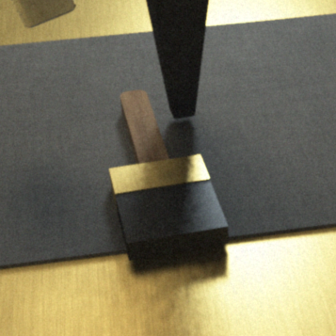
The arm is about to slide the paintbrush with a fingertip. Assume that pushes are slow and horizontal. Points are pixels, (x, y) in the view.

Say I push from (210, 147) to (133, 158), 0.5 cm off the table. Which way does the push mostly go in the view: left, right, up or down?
left

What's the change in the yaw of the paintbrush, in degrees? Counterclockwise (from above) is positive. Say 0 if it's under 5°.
21
